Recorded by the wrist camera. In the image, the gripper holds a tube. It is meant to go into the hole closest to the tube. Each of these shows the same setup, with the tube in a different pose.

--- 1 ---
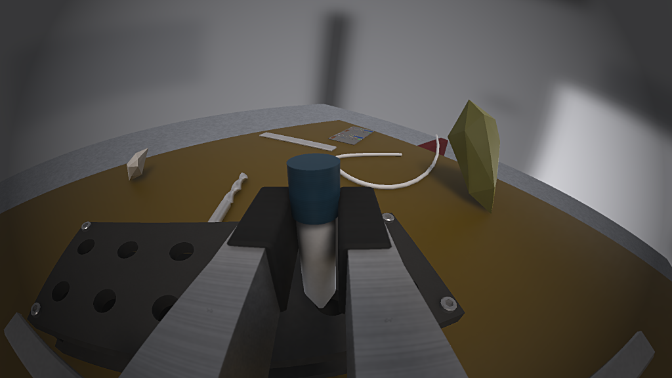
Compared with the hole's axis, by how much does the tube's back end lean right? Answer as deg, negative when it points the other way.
-7

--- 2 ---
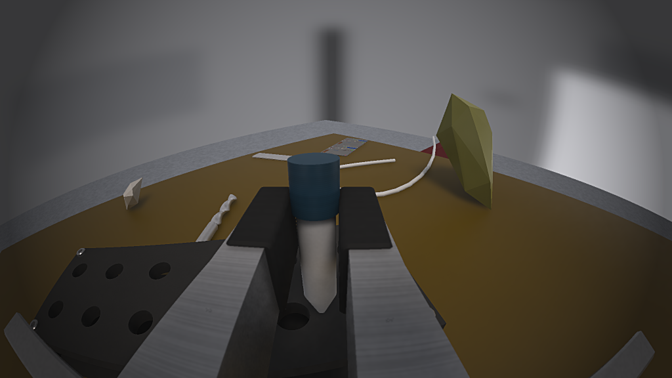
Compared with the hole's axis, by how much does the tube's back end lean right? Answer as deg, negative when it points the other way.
0

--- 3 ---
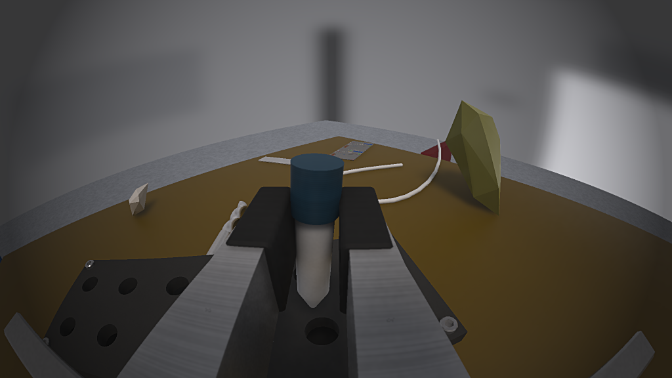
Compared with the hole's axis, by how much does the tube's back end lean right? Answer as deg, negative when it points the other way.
4

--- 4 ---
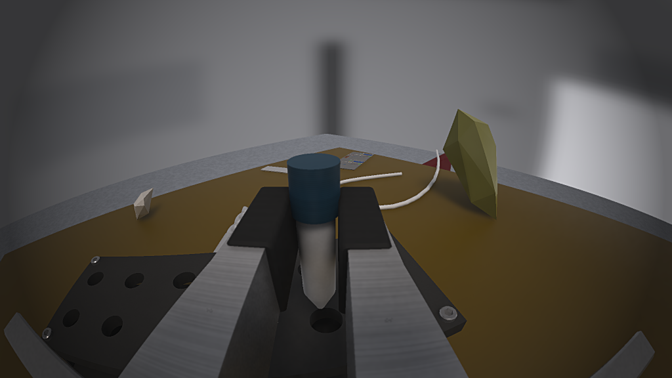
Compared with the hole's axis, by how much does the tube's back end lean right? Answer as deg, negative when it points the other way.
0

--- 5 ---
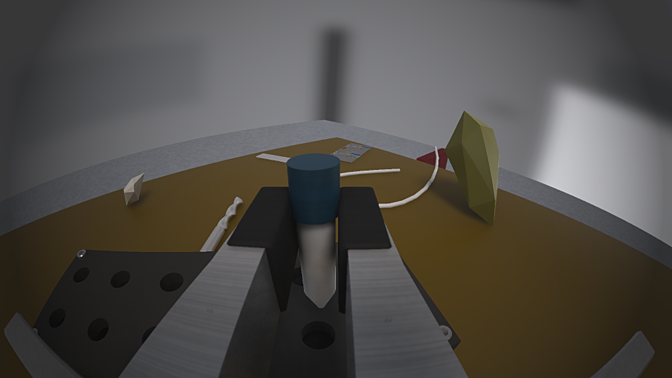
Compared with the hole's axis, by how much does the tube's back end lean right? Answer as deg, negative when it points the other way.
-4

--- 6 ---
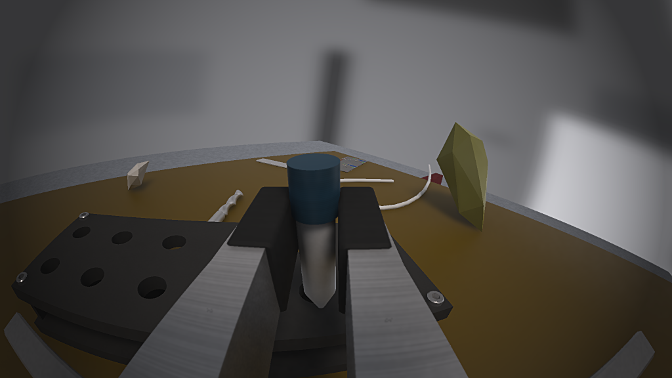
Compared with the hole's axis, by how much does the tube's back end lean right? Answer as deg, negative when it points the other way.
-7
